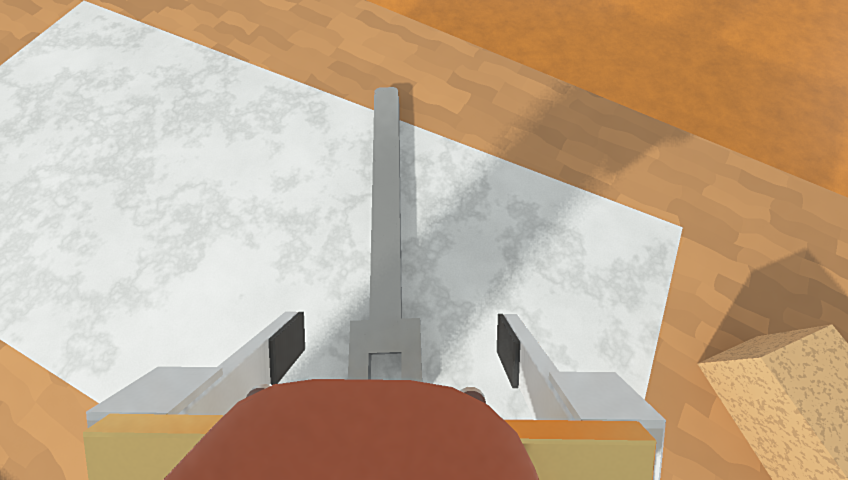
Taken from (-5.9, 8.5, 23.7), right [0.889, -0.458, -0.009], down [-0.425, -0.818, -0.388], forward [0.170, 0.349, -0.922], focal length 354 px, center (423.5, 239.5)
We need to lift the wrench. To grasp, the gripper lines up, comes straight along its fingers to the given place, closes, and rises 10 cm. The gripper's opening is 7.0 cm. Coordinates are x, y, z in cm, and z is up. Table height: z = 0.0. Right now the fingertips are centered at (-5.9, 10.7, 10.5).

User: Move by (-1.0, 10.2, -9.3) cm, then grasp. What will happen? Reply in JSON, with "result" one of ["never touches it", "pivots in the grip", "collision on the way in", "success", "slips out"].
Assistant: {"result": "collision on the way in"}

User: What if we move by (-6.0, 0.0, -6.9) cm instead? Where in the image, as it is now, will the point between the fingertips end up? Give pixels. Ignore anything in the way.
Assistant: (304, 406)

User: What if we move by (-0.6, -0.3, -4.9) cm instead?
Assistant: (399, 358)

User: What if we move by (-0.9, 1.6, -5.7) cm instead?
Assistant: (378, 328)

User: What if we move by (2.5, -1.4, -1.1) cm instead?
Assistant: (476, 338)
